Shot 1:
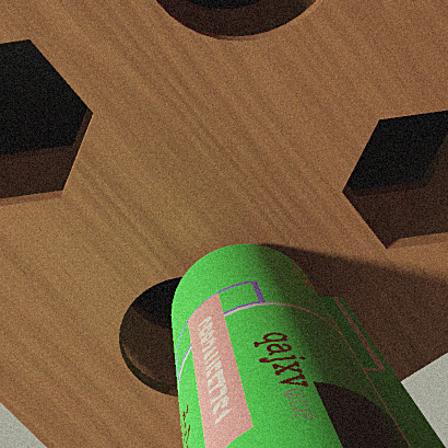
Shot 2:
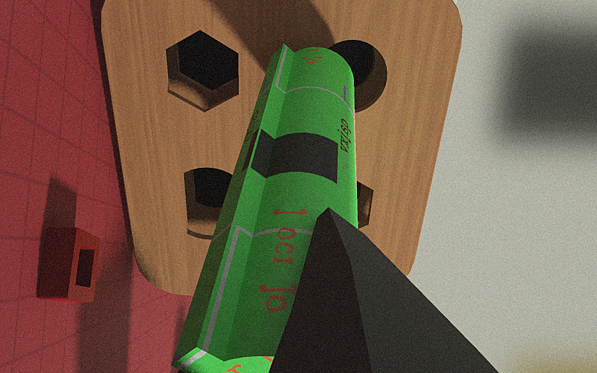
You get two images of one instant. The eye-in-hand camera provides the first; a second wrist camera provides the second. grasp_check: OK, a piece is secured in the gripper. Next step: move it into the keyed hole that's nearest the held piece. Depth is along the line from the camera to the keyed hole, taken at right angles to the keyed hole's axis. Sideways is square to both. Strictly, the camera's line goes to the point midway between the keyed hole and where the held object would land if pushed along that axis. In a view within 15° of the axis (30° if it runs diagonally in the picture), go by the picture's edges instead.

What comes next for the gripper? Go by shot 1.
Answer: Swing the piece's back end 11 degrees farther from the camera, pivoting on its tip. Roll it 39 degrees counterclockwise, as seen from its back end. Move the piece 8.7 mm left and 5.8 mm farther from the camera. Then push it straight in.
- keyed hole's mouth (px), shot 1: (189,338)
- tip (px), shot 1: (244,315)
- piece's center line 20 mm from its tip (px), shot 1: (264,375)
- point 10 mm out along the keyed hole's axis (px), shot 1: (193,379)
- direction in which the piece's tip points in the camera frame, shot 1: [0.00, -0.14, 0.99]
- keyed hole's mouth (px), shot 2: (350,78)
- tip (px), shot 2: (315,83)
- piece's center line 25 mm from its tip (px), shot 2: (310,129)
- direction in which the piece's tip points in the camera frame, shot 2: [0.08, -0.61, 0.78]
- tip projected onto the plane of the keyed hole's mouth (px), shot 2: (314,79)
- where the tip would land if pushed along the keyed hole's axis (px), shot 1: (241,298)

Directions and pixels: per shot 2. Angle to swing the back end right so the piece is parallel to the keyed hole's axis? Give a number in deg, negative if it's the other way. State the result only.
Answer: 10

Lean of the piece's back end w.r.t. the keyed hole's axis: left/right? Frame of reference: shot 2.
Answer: left
